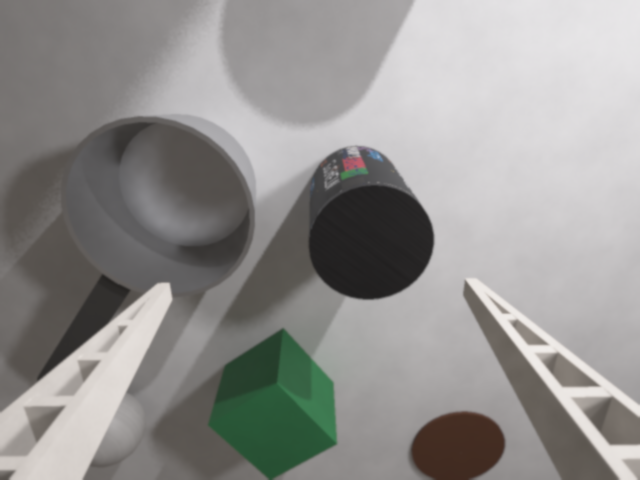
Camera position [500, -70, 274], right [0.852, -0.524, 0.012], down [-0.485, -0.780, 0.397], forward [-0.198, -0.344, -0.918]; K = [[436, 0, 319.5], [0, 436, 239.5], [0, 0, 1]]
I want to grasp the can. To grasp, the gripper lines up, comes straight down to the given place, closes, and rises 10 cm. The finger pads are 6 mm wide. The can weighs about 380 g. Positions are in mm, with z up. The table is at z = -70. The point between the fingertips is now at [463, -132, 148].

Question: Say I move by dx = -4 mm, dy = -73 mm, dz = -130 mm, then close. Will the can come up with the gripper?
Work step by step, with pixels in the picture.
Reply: Open fingertips: [295, 277] and [441, 275]
Their height above the table: 88 mm
Way in: clear.
The fingers overlap it by 22 mm from their tips.
They meet a corner or a slope.
That's too steep for friction to hold.
Answer: No.

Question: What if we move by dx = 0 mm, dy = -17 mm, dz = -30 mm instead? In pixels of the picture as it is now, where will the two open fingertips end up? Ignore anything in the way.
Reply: [218, 285] and [456, 281]
